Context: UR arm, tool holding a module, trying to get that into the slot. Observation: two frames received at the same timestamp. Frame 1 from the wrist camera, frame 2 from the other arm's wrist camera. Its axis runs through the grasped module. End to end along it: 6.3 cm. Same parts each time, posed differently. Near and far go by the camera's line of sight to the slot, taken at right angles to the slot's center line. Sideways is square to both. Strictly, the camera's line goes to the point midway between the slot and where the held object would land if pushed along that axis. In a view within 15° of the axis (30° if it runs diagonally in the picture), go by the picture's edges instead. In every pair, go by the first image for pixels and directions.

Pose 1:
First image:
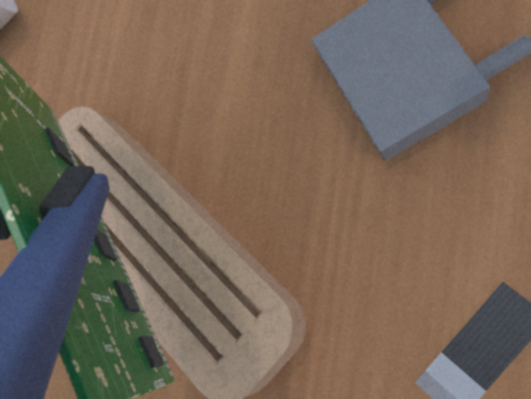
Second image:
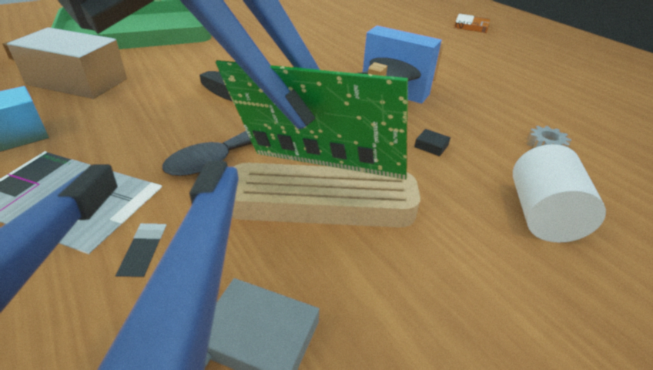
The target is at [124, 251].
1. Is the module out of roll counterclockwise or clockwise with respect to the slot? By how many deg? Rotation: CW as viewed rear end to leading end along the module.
clockwise, 18 deg

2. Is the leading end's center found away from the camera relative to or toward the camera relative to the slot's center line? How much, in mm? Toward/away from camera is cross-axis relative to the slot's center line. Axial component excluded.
toward, 1.0 mm

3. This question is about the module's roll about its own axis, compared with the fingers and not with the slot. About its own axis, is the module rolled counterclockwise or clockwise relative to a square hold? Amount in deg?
counterclockwise, 26 deg

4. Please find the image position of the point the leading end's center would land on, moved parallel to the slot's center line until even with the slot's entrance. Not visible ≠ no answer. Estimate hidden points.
[129, 242]

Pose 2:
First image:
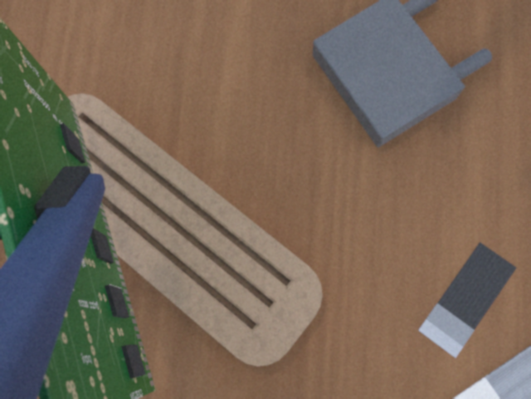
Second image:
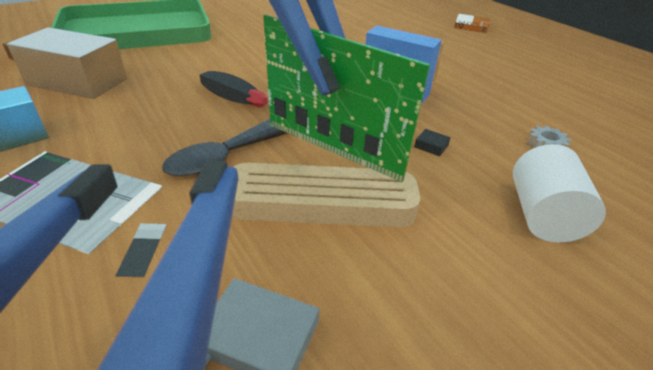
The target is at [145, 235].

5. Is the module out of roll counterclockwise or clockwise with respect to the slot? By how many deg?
clockwise, 31 deg

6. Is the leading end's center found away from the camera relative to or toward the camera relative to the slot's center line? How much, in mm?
away, 4.5 mm

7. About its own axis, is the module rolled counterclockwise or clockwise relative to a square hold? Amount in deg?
counterclockwise, 18 deg

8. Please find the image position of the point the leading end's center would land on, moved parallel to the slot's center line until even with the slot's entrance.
[124, 244]

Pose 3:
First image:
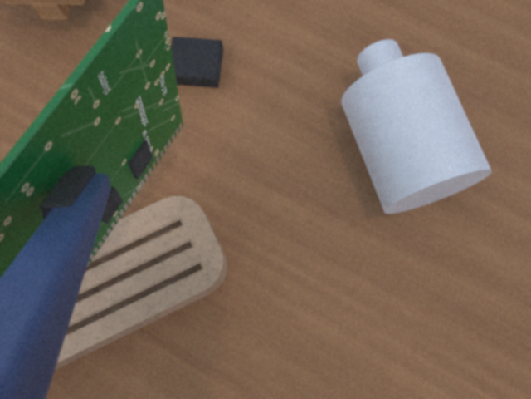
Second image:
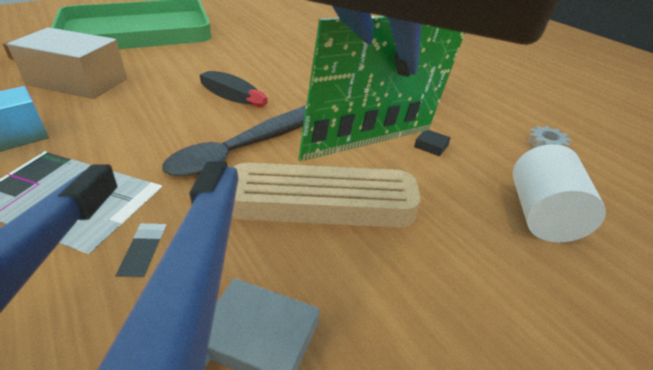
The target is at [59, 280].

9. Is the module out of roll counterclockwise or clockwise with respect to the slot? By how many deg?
counterclockwise, 35 deg

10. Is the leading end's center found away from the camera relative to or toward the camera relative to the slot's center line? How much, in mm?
toward, 17.2 mm

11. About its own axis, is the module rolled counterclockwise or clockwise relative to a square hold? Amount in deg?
clockwise, 30 deg

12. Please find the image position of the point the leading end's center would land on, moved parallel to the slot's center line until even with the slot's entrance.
[125, 258]

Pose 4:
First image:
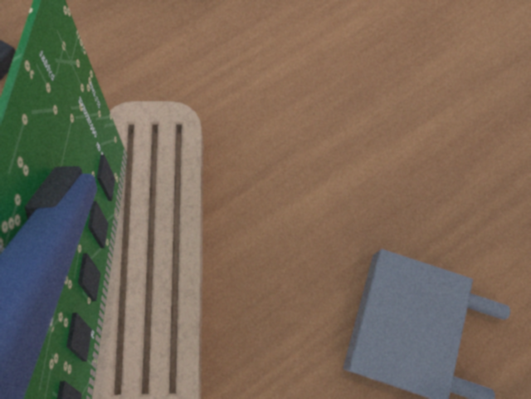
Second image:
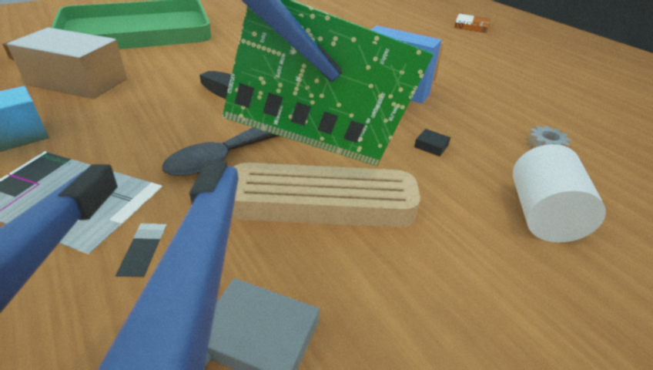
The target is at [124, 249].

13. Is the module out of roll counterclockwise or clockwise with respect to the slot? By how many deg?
0 deg

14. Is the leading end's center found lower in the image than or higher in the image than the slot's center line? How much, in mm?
lower, 12.9 mm

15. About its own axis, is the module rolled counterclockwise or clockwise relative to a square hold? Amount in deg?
counterclockwise, 1 deg

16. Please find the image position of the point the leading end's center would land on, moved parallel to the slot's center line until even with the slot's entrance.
[122, 292]
